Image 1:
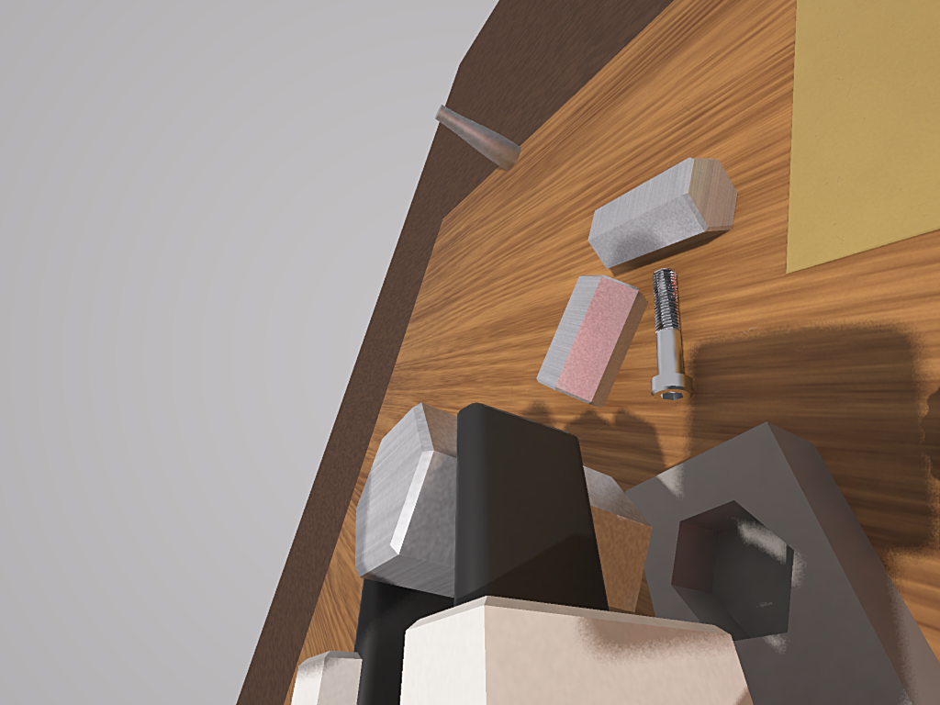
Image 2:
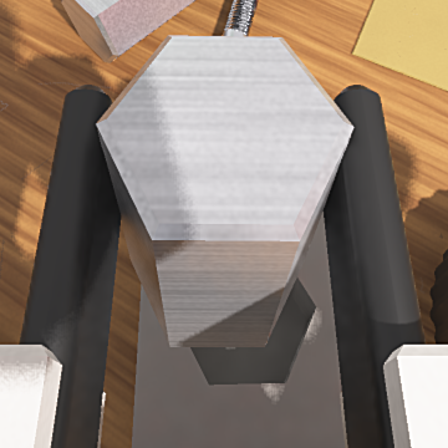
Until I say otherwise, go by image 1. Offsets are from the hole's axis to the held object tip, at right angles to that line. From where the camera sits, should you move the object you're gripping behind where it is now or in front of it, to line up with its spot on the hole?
In front
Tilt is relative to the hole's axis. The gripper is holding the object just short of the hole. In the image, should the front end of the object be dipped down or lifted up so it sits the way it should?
up
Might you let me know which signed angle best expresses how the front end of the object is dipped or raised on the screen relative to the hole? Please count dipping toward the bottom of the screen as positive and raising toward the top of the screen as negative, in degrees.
+2.8°
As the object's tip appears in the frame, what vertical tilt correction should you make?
Tip tilted up
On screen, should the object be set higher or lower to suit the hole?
higher
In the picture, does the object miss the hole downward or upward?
It misses downward in the picture.
